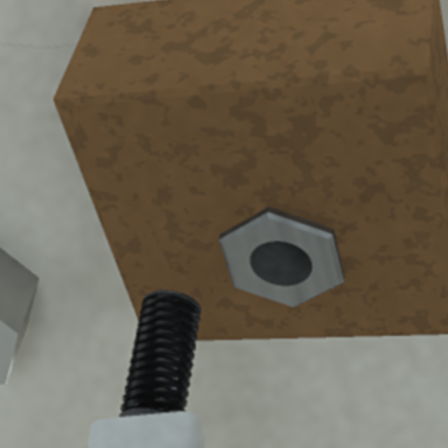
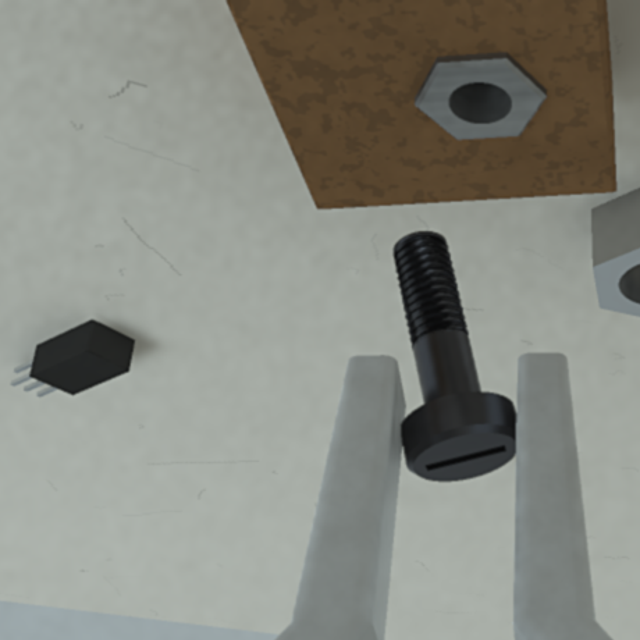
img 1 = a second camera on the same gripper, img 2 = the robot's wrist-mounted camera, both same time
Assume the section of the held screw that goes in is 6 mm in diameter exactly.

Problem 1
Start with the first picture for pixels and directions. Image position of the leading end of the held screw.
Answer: (172, 304)

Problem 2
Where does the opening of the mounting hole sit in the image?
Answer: (281, 263)

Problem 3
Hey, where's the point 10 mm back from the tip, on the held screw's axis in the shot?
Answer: (154, 400)

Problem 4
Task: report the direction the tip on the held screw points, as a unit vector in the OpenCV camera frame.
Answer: [0.15, -0.78, 0.61]

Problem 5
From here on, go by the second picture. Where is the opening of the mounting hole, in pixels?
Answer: (480, 103)

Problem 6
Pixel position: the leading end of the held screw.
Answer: (419, 246)

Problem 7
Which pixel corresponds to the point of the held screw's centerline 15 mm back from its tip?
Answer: (446, 368)

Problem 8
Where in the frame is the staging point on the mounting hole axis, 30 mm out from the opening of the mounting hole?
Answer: (473, 355)

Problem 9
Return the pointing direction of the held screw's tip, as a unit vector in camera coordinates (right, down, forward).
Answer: [-0.23, -0.84, 0.48]

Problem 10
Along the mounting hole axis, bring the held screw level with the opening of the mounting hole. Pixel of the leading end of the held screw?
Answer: (424, 153)

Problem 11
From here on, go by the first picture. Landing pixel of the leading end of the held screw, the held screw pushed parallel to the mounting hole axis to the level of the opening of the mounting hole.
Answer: (195, 217)

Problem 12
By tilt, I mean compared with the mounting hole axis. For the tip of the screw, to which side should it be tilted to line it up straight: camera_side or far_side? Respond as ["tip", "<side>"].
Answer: ["tip", "far_side"]

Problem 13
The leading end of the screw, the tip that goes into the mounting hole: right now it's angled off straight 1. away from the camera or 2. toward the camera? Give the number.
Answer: 2

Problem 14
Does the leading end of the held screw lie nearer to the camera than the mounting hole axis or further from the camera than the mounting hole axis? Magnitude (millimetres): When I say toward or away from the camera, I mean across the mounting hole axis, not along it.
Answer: 3.9 mm nearer

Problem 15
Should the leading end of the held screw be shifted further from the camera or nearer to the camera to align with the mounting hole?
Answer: further

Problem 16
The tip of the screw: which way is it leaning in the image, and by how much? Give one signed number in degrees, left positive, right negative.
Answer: 4°

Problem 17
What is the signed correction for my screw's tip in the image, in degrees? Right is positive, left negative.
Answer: 4°

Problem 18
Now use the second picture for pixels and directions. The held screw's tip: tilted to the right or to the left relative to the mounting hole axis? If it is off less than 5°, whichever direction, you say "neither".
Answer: left
